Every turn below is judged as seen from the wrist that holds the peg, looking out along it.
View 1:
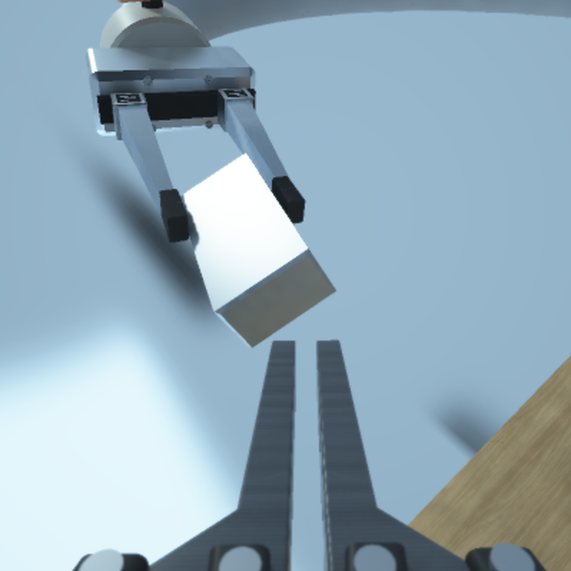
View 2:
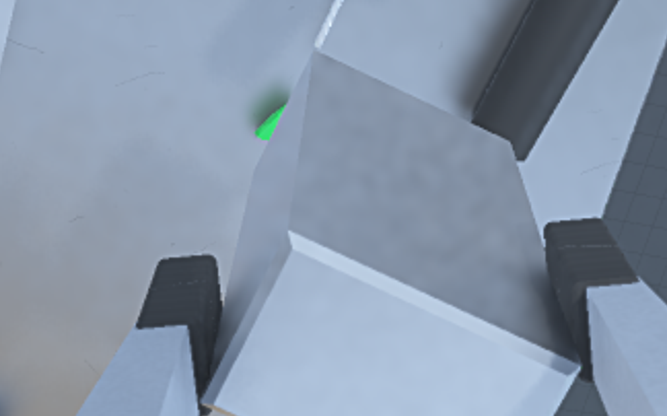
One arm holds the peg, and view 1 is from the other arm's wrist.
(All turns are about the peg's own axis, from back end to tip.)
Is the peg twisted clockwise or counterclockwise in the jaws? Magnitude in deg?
clockwise, 32°
